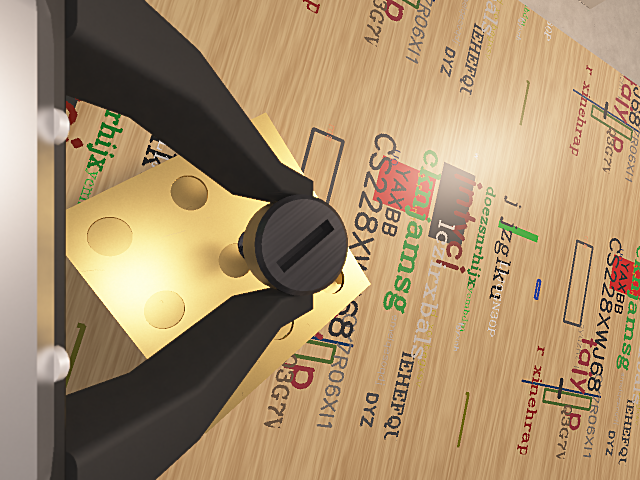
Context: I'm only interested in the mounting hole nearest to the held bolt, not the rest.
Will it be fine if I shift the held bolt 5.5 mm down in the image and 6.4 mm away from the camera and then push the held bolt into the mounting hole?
Not yet. That move goes the wrong way. Swing the held bolt's back end 5° up in the image and 4° away from the camera, pivoting on its tip. Shift the held bolt 5.5 mm down in the image and 6.4 mm toward the camera. Then push it straight in.

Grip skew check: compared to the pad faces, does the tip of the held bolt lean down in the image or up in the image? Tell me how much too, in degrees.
0°
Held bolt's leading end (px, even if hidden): (255, 245)
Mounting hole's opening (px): (236, 260)
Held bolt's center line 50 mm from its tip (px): (286, 245)
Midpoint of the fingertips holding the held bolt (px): (290, 245)
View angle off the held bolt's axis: 15°
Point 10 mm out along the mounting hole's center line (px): (240, 259)
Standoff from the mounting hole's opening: 22.6 mm
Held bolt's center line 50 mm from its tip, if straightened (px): (291, 233)
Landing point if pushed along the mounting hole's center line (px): (243, 248)
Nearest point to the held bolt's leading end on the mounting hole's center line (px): (247, 257)
